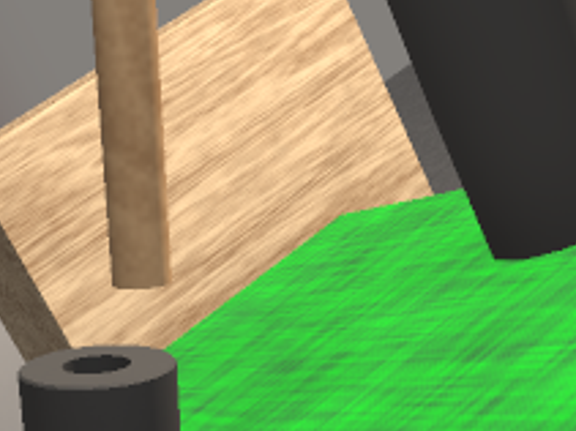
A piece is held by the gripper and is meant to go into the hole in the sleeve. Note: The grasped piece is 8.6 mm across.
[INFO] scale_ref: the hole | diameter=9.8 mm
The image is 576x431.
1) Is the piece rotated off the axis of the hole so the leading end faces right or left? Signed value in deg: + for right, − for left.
0

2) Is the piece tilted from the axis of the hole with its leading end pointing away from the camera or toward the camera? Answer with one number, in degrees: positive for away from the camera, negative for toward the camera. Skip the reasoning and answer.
0

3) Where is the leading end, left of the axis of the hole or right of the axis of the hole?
right

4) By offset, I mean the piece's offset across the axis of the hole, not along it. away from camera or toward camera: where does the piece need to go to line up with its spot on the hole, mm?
toward camera, 8.3 mm

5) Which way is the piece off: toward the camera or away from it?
Away from the camera, 8.3 mm.
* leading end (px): [142, 283]
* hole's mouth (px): [96, 364]
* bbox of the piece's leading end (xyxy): [112, 276, 171, 289]
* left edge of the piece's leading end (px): [112, 285]
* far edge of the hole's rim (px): [96, 355]
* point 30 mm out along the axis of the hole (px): [78, 142]

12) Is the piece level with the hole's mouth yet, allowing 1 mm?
no
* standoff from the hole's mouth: 9.2 mm
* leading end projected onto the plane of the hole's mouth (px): [146, 345]
